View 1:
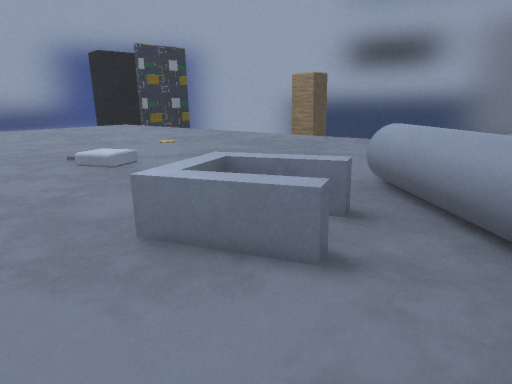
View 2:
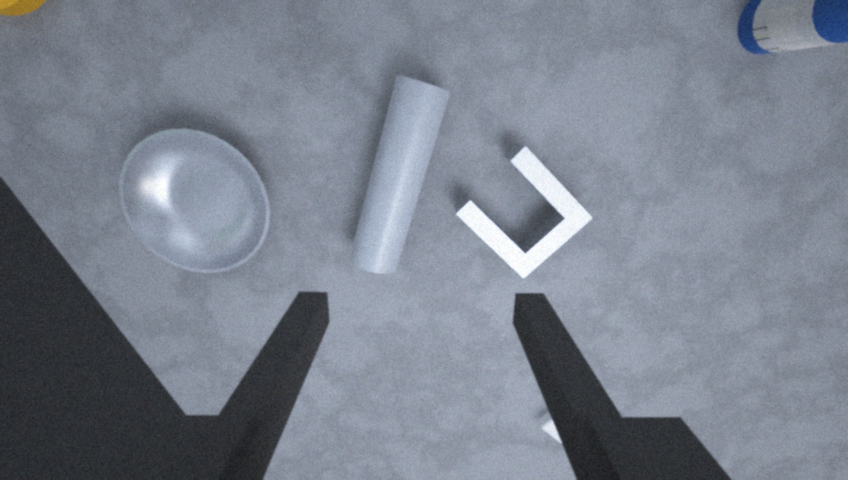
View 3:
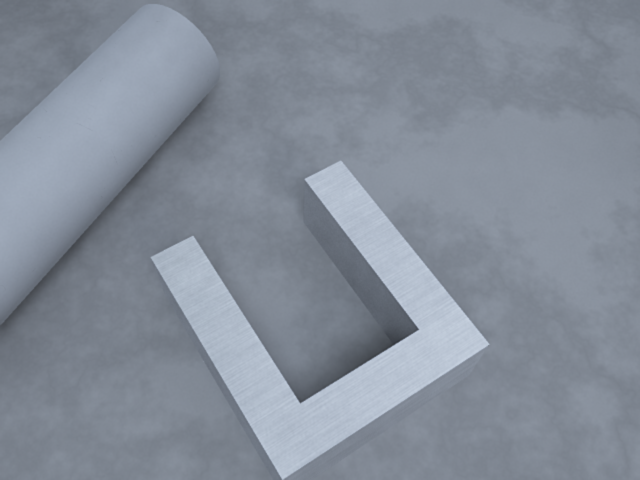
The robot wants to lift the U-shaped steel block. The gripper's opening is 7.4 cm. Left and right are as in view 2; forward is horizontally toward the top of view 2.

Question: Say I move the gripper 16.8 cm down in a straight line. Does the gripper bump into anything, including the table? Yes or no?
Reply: Yes
